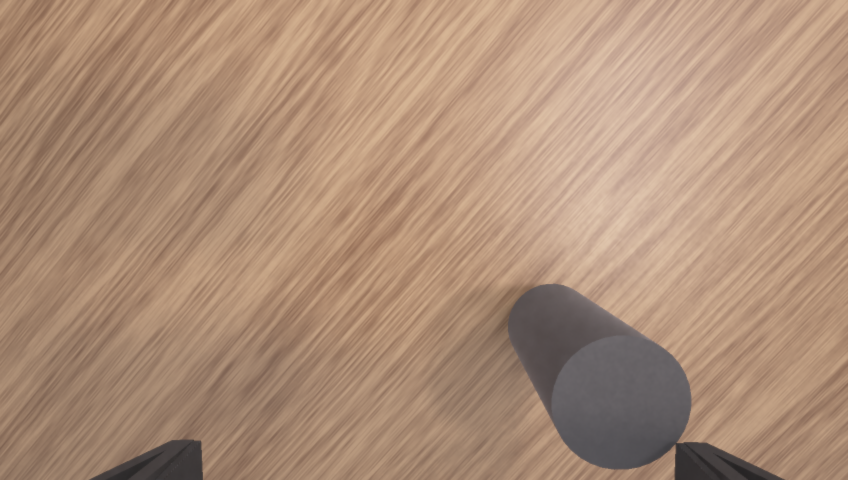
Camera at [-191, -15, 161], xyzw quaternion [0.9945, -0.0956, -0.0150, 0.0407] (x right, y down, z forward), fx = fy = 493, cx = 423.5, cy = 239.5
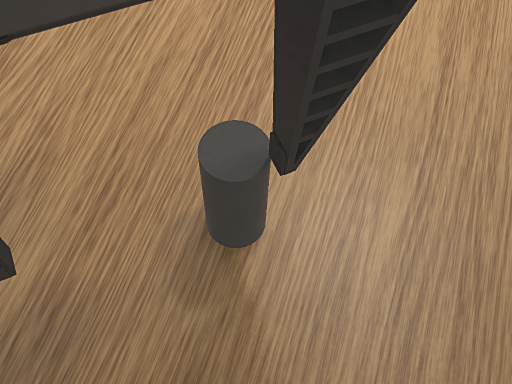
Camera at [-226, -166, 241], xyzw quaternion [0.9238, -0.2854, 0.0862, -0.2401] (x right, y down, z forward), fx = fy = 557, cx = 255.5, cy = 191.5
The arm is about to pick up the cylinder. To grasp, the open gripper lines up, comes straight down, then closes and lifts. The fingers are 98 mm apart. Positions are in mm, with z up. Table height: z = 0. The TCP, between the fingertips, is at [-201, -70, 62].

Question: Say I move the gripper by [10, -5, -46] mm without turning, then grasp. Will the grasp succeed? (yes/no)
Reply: no

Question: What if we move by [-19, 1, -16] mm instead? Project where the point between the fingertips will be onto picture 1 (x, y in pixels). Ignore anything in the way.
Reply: [358, 438]
